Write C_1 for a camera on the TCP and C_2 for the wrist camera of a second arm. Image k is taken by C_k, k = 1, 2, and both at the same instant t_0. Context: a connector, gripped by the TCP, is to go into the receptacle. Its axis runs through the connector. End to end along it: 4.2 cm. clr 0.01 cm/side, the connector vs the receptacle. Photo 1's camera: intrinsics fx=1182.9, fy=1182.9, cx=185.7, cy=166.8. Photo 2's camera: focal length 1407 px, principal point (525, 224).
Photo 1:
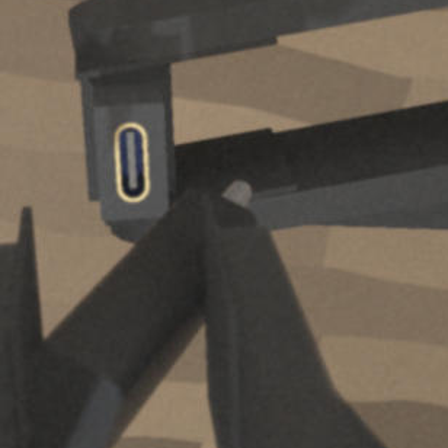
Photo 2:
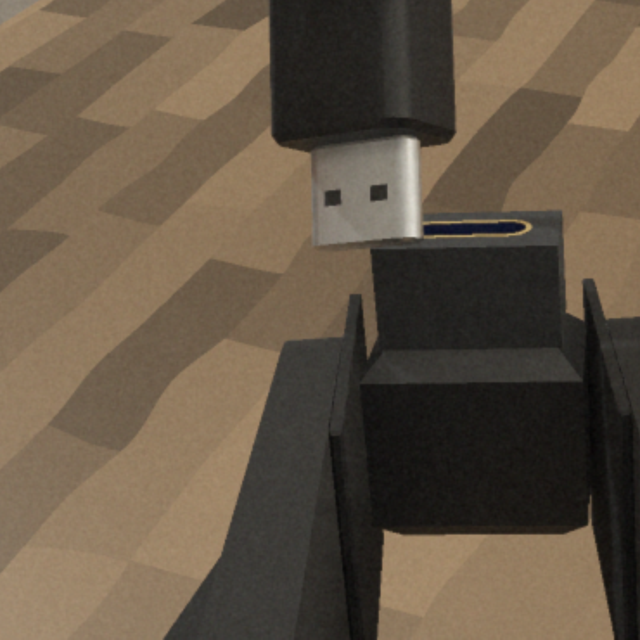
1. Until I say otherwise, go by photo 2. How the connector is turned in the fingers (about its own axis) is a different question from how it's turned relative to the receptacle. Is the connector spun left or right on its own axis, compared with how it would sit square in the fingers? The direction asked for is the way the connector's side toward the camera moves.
left
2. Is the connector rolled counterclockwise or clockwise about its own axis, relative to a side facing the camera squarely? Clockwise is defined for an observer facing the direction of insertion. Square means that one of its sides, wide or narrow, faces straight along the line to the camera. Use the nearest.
clockwise
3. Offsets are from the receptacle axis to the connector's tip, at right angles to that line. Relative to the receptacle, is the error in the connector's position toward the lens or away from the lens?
Toward the lens
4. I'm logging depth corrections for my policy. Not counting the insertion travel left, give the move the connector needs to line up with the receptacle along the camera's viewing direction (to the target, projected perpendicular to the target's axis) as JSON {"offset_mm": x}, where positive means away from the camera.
{"offset_mm": 9.9}
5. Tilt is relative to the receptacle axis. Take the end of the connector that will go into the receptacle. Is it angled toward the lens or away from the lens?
Toward the lens
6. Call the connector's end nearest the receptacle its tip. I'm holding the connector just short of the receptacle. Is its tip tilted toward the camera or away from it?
Toward the camera.
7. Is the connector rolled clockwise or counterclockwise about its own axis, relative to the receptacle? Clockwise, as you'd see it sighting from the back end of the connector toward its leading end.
clockwise
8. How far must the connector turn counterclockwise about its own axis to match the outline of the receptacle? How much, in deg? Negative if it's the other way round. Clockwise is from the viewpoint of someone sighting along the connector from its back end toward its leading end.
+22
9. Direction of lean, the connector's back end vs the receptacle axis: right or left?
right
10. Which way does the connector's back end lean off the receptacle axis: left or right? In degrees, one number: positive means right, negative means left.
+3
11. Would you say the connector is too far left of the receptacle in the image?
Yes
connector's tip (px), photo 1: (232, 211)
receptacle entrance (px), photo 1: (131, 162)
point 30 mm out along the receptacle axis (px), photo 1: (144, 278)
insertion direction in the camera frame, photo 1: [-0.08, -0.34, 0.94]
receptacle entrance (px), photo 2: (469, 229)
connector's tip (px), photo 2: (367, 246)
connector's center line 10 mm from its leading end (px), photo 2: (363, 99)
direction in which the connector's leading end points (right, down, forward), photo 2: [0.04, 0.99, -0.11]
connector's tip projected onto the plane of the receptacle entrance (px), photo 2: (371, 285)
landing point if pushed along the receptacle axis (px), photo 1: (230, 202)
